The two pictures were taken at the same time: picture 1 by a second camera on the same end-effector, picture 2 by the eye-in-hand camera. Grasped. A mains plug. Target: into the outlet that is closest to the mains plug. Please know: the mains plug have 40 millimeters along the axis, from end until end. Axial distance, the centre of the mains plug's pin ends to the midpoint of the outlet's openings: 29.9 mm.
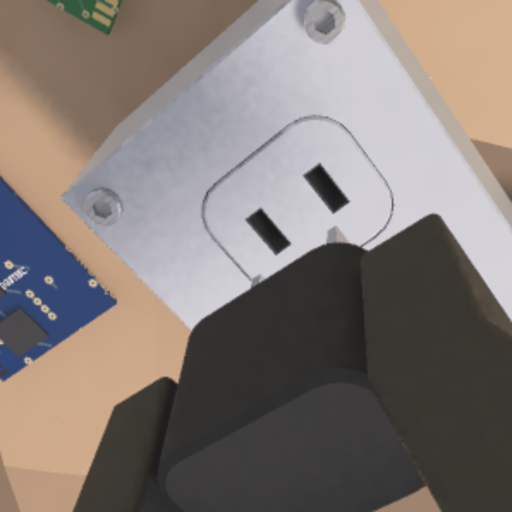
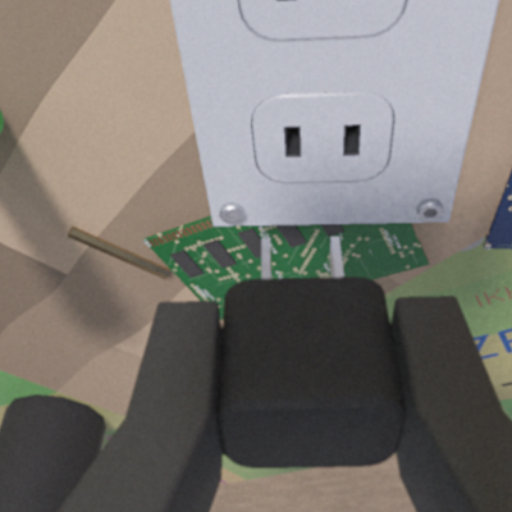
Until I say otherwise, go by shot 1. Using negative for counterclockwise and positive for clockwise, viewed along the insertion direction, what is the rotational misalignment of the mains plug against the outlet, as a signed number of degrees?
+2°
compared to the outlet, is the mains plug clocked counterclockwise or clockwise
clockwise
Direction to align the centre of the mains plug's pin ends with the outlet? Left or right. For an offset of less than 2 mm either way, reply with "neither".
Left
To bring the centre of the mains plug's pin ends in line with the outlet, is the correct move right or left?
Left
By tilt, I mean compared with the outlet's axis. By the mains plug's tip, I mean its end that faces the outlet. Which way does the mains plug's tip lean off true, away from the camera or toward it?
Toward
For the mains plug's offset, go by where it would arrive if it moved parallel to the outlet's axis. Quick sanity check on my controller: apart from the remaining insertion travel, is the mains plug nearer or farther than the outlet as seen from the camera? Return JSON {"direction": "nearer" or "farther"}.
{"direction": "nearer"}
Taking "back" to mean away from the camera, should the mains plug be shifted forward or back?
back
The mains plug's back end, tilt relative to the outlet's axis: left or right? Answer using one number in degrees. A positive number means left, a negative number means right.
-1
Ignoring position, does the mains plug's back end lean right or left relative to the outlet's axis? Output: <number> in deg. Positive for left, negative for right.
-1
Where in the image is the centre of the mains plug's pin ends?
x=307, y=267
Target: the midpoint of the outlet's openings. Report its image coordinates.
x=297, y=210
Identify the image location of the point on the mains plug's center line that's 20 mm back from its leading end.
x=302, y=355
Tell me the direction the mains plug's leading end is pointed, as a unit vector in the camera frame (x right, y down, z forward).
[0.01, -0.66, 0.75]
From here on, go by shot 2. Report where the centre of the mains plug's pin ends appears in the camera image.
x=300, y=248
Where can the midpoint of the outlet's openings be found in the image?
x=322, y=141
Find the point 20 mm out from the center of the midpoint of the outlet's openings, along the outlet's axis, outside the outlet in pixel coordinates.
x=323, y=206
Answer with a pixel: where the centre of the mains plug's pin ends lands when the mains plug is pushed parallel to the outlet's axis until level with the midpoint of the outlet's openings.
x=301, y=146
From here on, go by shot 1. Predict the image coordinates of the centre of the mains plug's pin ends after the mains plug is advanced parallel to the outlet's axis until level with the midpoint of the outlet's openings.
x=313, y=190
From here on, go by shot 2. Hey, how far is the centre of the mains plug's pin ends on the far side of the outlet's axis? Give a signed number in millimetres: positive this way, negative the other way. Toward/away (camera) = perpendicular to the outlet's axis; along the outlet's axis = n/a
1.2
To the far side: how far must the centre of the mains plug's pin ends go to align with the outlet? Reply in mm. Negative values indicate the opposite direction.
-1.2
